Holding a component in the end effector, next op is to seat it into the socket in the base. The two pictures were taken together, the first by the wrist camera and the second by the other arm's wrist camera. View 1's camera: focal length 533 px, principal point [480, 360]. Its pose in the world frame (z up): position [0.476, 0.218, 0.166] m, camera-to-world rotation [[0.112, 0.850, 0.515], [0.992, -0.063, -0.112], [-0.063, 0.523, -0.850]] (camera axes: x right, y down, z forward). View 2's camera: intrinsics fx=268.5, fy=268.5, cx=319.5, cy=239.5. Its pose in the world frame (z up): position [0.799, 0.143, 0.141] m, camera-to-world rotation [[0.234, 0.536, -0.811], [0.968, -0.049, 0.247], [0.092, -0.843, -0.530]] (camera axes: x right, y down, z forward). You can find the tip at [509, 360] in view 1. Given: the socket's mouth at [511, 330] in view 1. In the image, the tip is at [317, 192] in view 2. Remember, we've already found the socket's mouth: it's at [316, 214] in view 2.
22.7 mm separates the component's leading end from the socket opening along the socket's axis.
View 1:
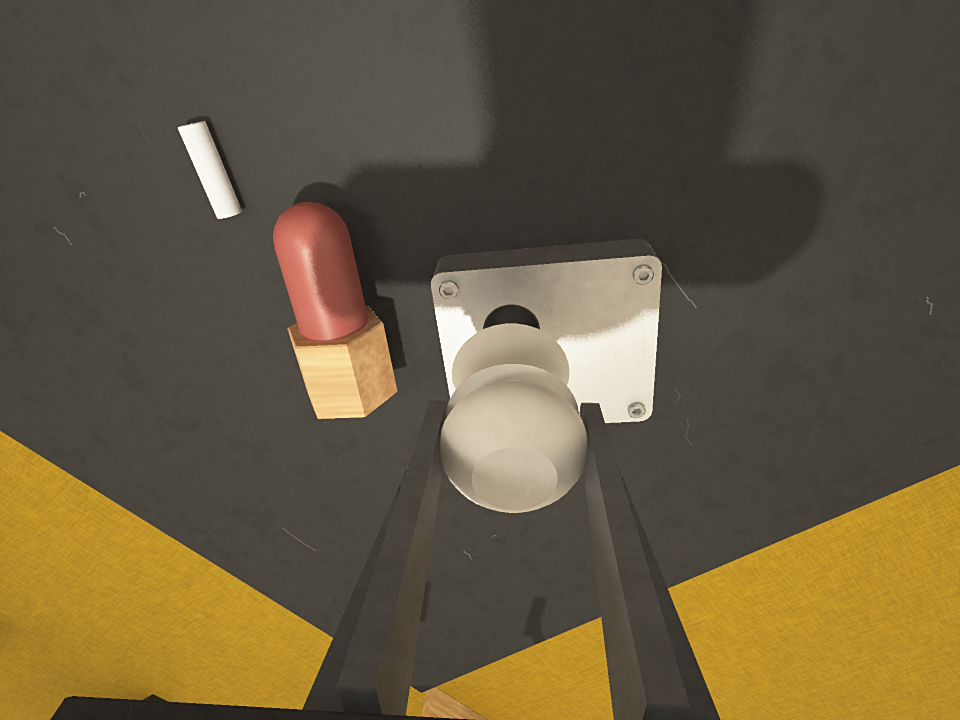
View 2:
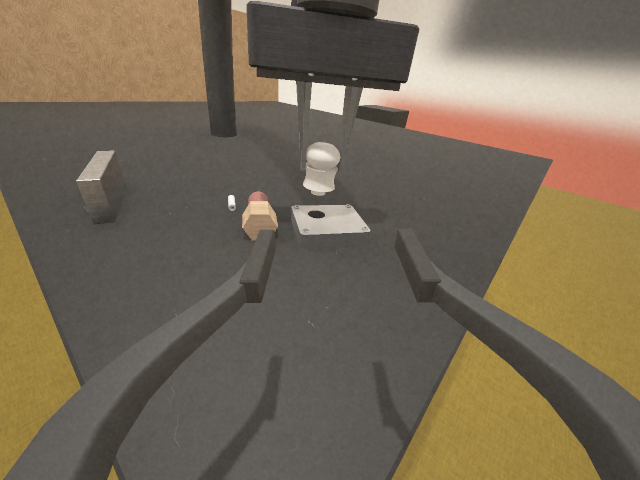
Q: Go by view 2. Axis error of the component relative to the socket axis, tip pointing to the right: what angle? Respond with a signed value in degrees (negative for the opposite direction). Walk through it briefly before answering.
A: Tip at [317, 192]
30 mm back along its center line: [321, 163]
If it were straight, that would be at [320, 163]
The difference has a component of 1.1 px to the right
At about 1.06 px/mm, that's 1.1 / 1.06 = 1.0 mm
Its rear end leans asin(1.0 / 30) = 2° that way, so its tip points to the left
Answer: -2

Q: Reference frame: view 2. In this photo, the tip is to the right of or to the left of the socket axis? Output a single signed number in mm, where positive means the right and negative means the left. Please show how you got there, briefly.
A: Tip at [317, 192], socket at [316, 214]
Gap along the axis ≈ 22.7 mm
Pushed straight in, it lands at [316, 213]
Its miss has a component of 0.6 px to the left
Scale that way ≈ 0.96 px/mm
Offset = 0.6 / 0.96 = 0.6 mm
Answer: -0.6

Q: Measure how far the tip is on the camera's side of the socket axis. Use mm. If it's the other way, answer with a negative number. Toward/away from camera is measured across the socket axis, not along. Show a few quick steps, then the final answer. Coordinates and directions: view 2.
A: View 2: tip at [317, 192], socket at [316, 214]
View 1: tip at [509, 360], socket at [511, 330]
Let g be the gap along the axis, d the offset away from view 2's camera, and s the offset to the right in view 2
s ≈ -0.6 mm
In view 2 it looks 21.3 mm out along the axis: 0.89 g + 0.45 d = 21.3
In view 1 it looks 8.7 mm out along the axis: 0.48 g - 0.87 d + 0.14 s = 8.7
Solving: g = 22.7 mm, d = 2.4 mm
Answer: -2.4

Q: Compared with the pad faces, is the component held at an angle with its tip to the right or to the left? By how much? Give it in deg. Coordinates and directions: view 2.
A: 2 deg left

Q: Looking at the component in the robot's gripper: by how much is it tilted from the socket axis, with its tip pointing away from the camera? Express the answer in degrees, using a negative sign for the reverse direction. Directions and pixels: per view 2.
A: 0
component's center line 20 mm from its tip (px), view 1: [511, 402]
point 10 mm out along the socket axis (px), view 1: [510, 345]
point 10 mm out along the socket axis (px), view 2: [317, 205]
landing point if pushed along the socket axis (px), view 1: [510, 323]
